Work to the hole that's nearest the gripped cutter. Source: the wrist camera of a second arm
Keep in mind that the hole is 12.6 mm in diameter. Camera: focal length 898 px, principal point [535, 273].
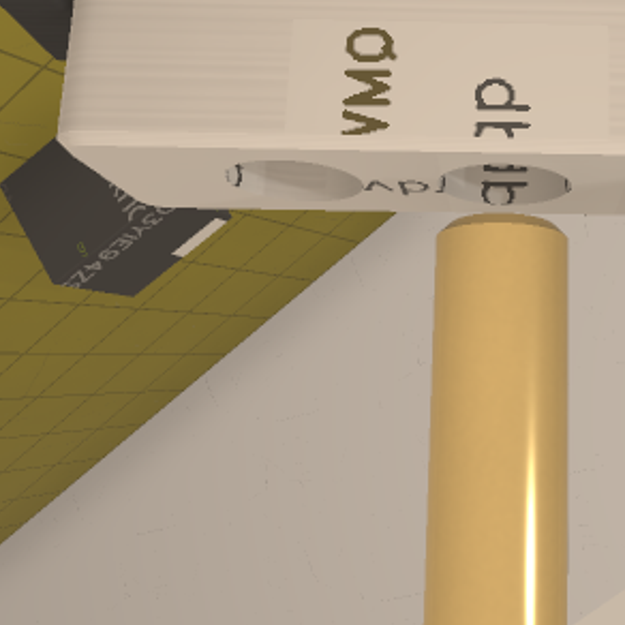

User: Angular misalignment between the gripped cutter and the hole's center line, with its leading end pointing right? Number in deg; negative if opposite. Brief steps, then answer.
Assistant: Leading end at [502, 227]
30 mm back along its center line: [496, 563]
If it were straight, that would be at [495, 563]
The difference has a component of 0.8 px right
At about 11.58 px/mm, that's 0.8 / 11.58 = 0.1 mm
Its back end leans asin(0.1 / 30) = 0° that way
Answer: 0
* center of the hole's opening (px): [504, 185]
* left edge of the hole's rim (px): [437, 184]
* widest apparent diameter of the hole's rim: 134 px
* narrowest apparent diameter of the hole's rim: 40 px
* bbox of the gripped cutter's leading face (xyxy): [449, 212, 554, 239]
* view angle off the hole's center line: 72°
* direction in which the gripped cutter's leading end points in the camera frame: [0.01, -0.98, 0.20]
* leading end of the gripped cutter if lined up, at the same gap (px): [503, 226]
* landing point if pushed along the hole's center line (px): [503, 186]
